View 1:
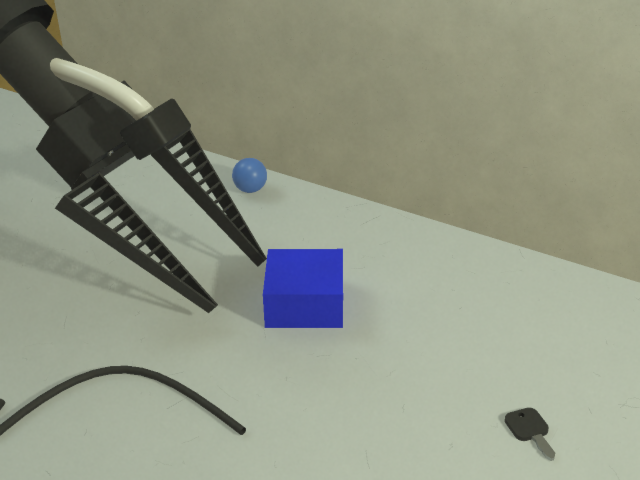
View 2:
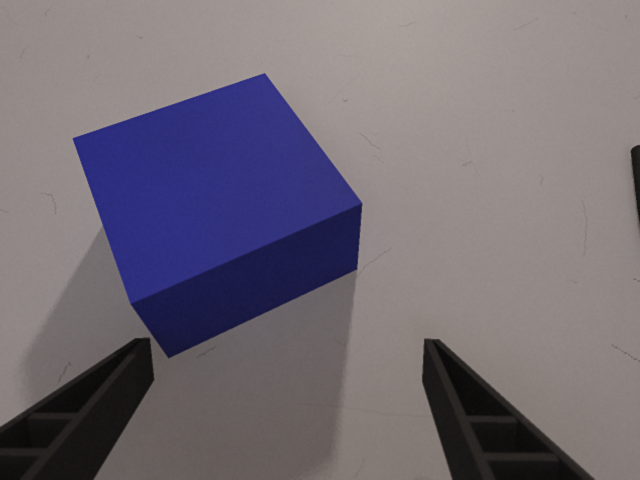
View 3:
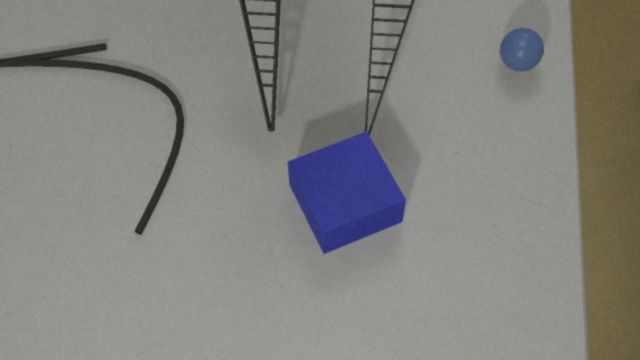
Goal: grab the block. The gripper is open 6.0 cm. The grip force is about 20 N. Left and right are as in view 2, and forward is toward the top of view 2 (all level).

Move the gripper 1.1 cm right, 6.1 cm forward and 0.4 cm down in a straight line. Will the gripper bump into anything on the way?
Yes
